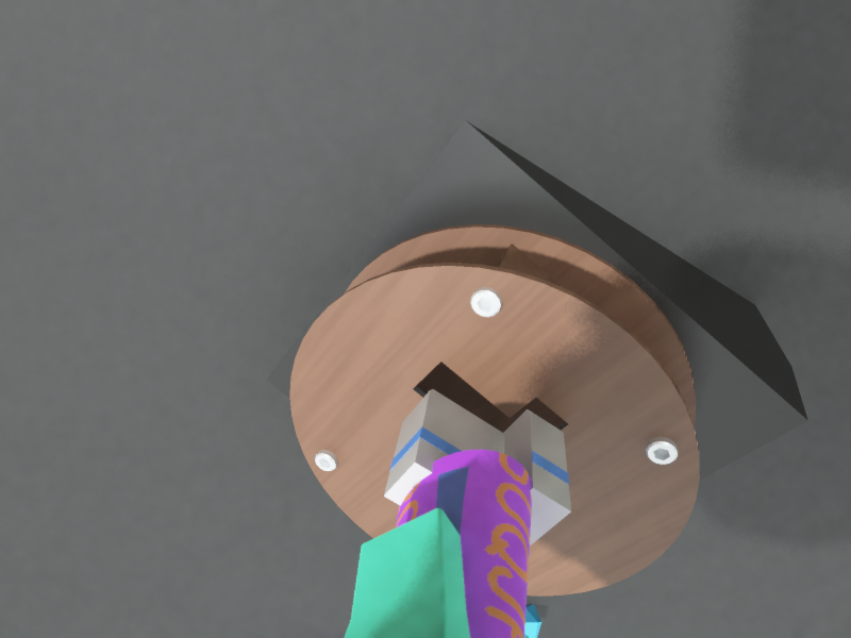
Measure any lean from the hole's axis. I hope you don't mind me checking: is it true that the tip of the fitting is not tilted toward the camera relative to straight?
Yes
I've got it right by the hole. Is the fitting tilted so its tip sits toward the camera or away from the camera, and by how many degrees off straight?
Tip away from the camera, 4°
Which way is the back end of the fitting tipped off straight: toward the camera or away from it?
The back end is tipped toward the camera.
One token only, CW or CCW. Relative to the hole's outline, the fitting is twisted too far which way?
CCW
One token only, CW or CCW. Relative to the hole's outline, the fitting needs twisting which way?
CW
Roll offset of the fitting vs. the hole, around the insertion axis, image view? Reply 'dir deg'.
ccw 3
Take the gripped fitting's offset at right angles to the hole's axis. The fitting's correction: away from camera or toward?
Toward the camera.
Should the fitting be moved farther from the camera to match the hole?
No
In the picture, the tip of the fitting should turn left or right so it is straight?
right
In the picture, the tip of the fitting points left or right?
left
